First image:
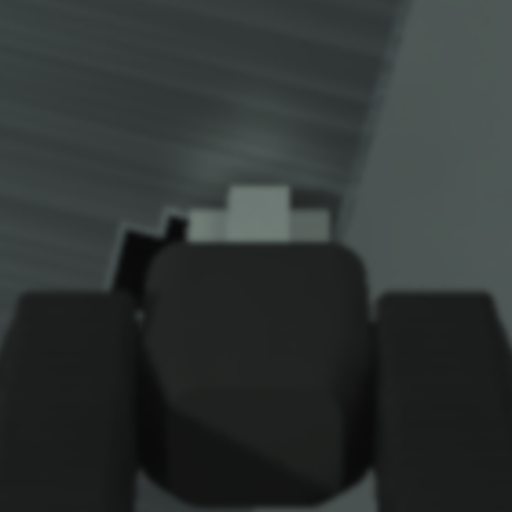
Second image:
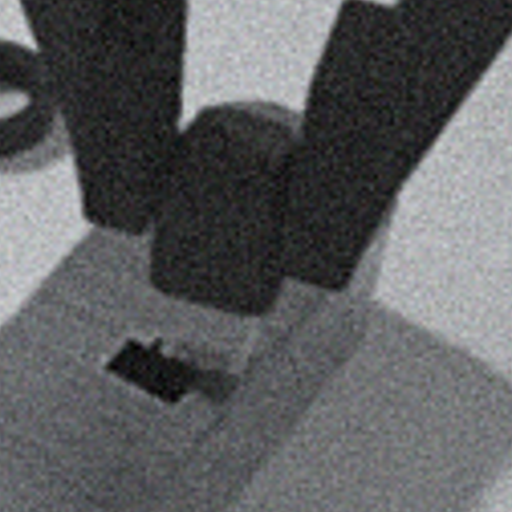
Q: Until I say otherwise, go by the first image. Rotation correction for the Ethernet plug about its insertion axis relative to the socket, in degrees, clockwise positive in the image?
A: +14

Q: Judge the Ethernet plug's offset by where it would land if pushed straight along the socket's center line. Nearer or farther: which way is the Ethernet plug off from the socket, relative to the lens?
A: Nearer

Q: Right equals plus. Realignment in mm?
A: -6 mm

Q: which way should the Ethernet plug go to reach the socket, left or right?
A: left
